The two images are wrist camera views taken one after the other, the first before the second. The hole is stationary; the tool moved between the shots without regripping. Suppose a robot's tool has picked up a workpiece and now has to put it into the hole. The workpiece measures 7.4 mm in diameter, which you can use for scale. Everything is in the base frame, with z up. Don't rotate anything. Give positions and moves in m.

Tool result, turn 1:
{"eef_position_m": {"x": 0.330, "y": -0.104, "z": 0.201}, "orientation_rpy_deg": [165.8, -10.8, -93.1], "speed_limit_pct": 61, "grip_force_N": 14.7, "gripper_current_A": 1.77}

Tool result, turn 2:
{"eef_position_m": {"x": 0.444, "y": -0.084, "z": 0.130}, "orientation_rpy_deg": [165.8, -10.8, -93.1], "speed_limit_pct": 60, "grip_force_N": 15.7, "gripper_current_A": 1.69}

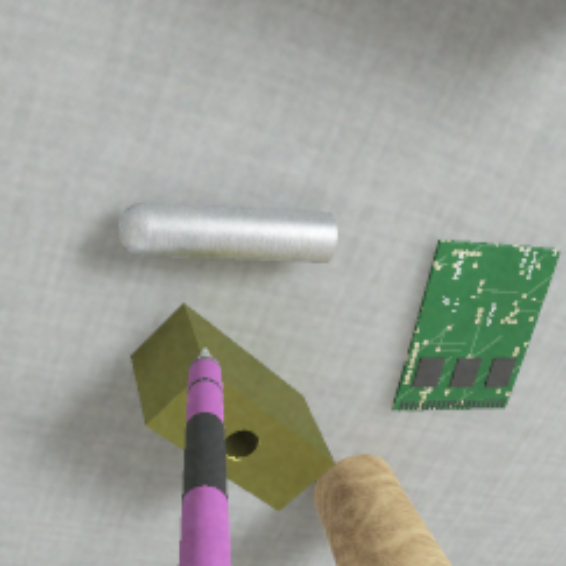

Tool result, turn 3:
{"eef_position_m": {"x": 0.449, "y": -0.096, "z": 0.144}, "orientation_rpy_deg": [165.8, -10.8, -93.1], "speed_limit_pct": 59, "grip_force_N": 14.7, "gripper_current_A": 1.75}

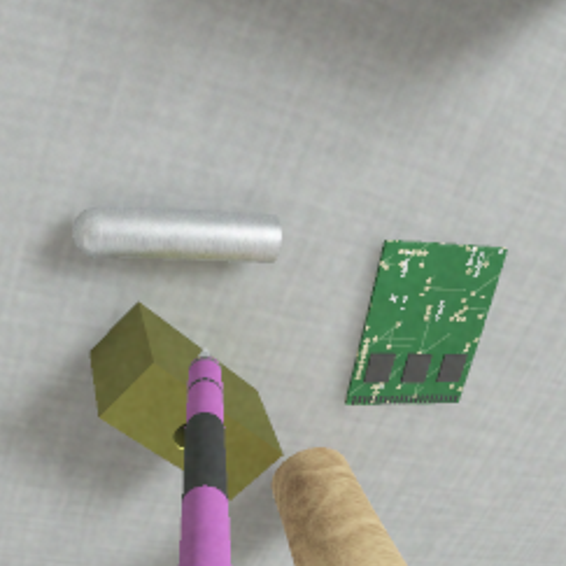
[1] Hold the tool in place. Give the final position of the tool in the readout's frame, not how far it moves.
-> {"x": 0.449, "y": -0.096, "z": 0.144}

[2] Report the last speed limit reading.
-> 59%

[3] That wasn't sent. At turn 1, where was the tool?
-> {"x": 0.330, "y": -0.104, "z": 0.201}
